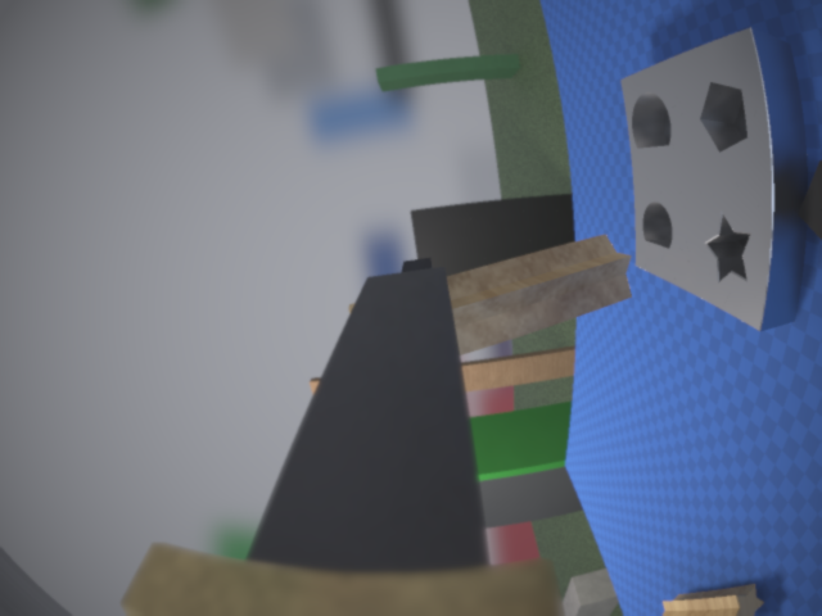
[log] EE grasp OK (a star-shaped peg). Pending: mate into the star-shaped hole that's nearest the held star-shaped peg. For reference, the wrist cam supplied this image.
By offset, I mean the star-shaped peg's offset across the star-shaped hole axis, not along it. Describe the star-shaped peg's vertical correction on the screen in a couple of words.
Move it up
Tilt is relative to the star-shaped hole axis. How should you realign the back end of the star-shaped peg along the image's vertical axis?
Tilt it up
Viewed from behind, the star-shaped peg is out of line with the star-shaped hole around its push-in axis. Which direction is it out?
Clockwise
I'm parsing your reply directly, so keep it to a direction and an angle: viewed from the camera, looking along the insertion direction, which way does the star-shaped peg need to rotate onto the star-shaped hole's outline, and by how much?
counterclockwise 3°
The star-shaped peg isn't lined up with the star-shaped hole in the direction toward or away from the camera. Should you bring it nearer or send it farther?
Farther
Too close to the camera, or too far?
Too close.
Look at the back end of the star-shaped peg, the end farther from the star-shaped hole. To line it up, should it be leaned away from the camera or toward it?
Away
